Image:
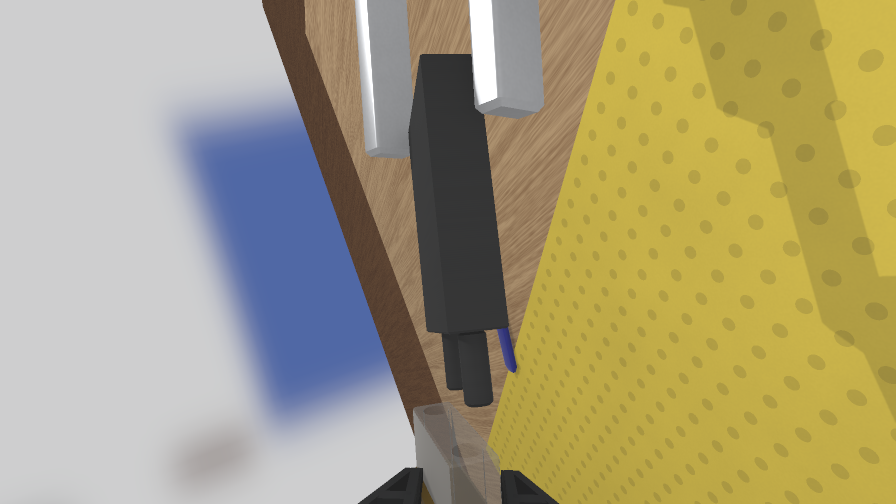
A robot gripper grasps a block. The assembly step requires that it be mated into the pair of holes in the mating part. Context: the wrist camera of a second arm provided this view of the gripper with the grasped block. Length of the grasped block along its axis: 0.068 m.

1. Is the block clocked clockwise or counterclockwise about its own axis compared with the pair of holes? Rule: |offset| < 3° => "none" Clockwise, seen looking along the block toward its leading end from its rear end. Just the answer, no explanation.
Clockwise
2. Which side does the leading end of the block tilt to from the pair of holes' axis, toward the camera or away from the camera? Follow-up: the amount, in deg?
10° toward
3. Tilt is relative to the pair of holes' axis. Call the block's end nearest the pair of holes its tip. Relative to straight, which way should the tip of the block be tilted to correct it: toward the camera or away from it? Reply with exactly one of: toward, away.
away
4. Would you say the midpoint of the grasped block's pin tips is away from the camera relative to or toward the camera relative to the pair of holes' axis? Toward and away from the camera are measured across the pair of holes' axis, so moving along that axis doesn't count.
Toward
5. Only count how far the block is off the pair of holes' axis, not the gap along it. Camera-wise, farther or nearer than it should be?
Nearer
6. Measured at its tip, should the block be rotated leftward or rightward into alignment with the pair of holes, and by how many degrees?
Leftward, 2°
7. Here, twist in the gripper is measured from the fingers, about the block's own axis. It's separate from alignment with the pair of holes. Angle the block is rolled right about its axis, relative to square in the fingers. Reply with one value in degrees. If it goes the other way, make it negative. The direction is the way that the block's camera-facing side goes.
-28
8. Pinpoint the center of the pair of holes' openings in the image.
[449, 428]
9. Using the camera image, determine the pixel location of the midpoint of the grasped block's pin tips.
[467, 395]
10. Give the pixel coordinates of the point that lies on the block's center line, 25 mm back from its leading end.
[455, 281]
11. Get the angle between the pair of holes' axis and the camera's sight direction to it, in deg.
68
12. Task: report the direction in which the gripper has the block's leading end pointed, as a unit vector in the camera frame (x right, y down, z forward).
[0.10, 0.99, -0.13]
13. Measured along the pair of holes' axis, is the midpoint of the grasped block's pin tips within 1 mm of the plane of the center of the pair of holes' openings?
No
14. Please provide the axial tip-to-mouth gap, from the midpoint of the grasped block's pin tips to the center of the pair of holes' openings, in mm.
7
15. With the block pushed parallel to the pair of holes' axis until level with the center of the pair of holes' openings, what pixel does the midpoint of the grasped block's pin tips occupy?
[469, 428]
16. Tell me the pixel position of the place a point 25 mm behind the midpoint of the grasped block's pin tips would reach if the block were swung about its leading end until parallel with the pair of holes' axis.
[460, 281]
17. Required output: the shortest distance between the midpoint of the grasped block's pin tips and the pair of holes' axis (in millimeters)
4
